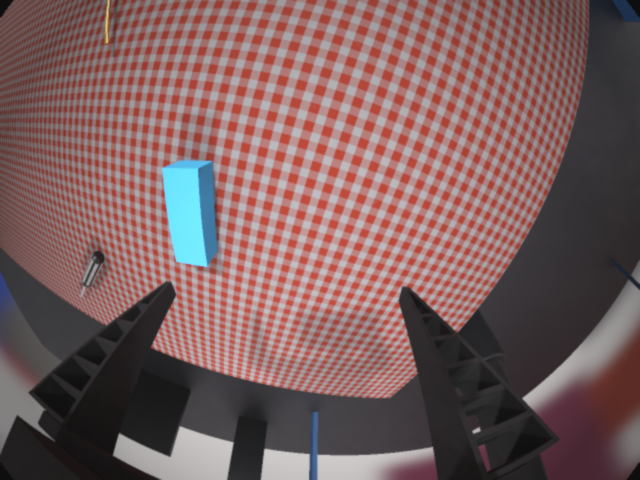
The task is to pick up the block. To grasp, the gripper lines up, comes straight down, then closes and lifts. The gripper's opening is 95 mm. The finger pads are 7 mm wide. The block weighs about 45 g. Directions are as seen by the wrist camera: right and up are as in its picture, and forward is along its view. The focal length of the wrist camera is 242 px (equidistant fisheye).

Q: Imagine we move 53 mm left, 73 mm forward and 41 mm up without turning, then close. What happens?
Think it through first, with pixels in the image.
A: Open fingertips: (170, 213) and (288, 210)
Their height above the table: 9 mm
Way in: clear.
The fingers overlap it by 14 mm from their tips.
Width at the pads: 27 mm
Once gripped, the pads press on it head-on.
Weight: about 45 g
Center of mass: (191, 213), 1 mm horizontally from the middle of where it's gripped
The pads can hold that.
Answer: It's held firmly, and lifts cleanly.
